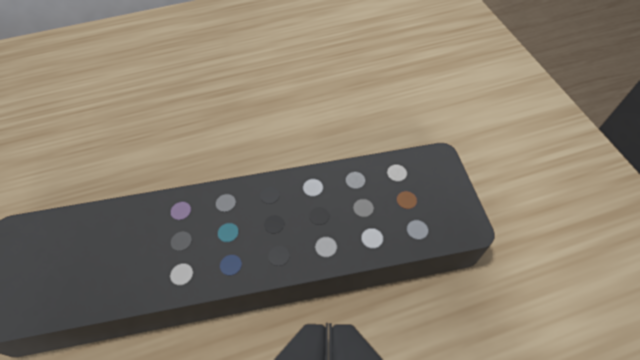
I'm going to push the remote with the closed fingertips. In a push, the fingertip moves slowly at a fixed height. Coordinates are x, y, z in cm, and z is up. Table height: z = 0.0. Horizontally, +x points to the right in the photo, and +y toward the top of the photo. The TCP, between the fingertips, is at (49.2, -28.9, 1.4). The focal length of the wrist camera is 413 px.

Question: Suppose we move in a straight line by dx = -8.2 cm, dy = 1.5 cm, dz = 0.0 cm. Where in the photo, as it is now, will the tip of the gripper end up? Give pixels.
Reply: (78, 295)

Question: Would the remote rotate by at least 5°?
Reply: Yes

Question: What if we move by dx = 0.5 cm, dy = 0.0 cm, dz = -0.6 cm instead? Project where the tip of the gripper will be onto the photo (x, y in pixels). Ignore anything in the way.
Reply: (344, 346)
